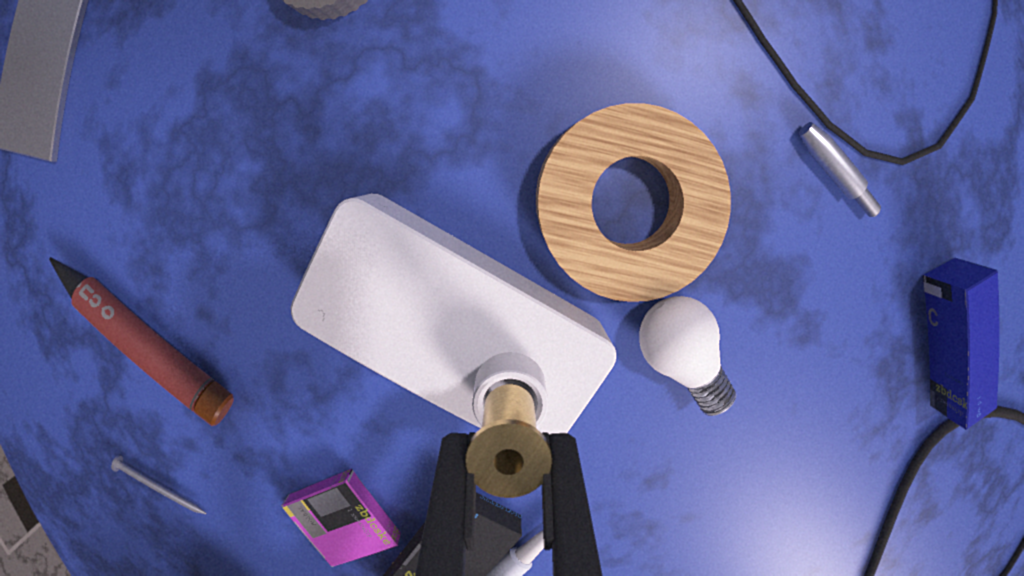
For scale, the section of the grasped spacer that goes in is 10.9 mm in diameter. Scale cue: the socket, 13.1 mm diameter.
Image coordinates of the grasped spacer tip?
[509, 407]

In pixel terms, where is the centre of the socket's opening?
[510, 405]

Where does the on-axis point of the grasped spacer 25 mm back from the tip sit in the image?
[508, 459]

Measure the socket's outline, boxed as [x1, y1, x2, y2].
[482, 380, 537, 429]

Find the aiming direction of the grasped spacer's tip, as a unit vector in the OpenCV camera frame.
[0.00, -0.14, 0.99]

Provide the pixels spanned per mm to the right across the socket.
4.3

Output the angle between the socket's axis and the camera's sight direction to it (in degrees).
26 degrees

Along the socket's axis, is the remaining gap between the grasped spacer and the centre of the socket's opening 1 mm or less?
No

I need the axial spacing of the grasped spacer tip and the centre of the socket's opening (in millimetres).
7.9 mm

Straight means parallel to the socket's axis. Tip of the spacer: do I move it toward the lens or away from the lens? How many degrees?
Toward the lens, 5°

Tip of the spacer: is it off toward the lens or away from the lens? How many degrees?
Away from the lens, 5°

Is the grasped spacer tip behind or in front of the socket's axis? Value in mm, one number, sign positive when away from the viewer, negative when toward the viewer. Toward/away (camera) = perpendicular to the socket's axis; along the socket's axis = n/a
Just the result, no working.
-3.4
